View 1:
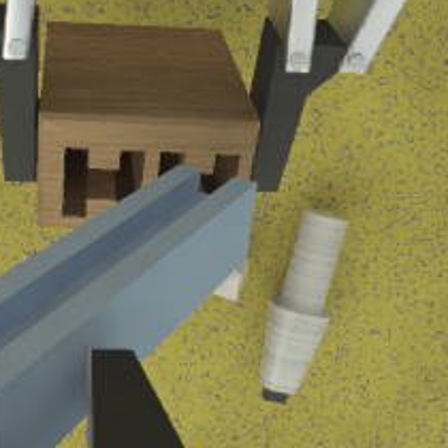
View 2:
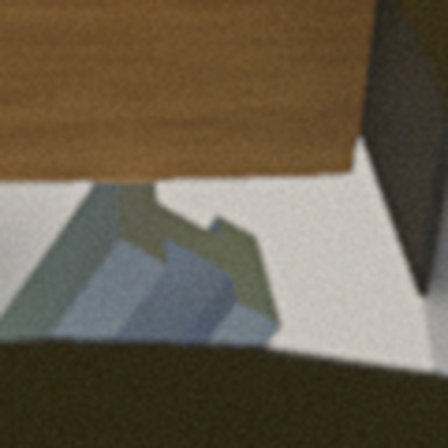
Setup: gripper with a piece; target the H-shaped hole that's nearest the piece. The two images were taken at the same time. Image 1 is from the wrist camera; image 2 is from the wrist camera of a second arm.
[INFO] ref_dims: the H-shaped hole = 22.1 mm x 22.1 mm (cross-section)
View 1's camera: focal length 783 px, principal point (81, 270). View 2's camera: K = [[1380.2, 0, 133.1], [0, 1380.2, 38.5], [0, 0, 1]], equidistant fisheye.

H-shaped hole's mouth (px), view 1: (195, 188)
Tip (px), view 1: (212, 211)
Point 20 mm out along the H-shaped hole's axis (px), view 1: (204, 227)
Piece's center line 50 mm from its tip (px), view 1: (118, 286)
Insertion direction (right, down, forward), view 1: [0.00, -0.59, 0.81]
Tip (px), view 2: (194, 237)
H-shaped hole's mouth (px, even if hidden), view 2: (182, 82)
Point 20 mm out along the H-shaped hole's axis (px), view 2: (175, 229)
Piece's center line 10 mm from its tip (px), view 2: (147, 301)
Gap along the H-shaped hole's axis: 18 mm
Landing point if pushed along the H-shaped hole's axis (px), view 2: (201, 100)
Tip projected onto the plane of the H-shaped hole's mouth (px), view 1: (203, 176)
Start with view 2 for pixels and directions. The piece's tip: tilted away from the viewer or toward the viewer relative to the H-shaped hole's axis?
Away
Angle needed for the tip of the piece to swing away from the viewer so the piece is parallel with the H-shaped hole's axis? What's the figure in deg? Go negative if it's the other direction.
-13
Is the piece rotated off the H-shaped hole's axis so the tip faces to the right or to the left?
Right
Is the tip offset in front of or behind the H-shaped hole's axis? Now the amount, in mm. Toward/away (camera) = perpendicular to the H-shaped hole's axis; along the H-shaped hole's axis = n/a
In front, 4 mm
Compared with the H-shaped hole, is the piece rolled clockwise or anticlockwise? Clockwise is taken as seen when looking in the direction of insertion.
Anticlockwise
